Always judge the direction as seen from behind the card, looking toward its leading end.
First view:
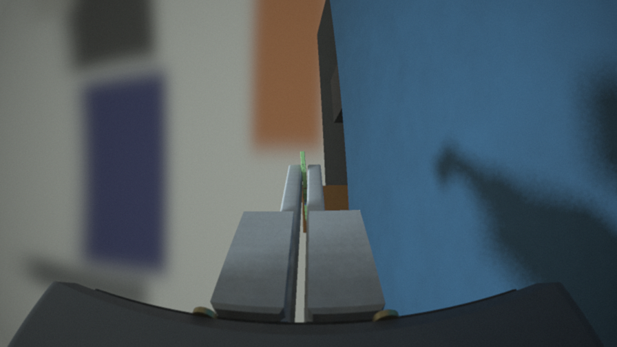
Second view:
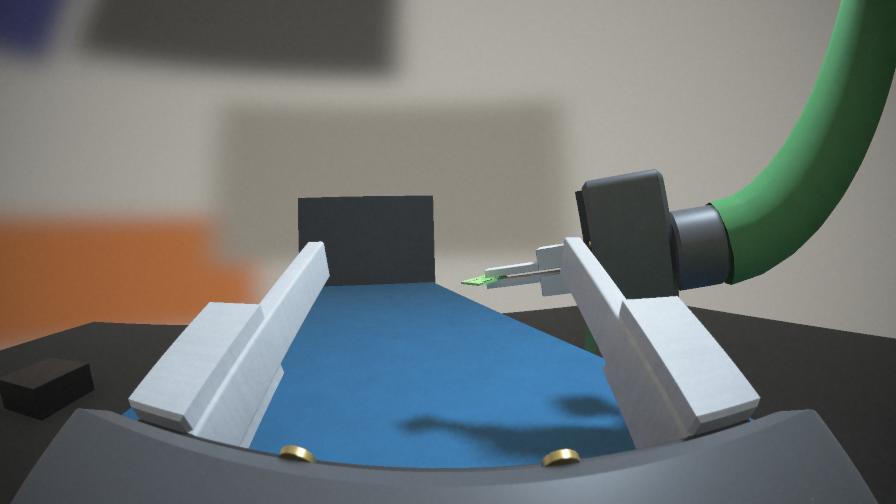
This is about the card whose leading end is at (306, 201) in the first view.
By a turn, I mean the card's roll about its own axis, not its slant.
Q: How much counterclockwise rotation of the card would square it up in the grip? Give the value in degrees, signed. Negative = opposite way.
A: -4.1
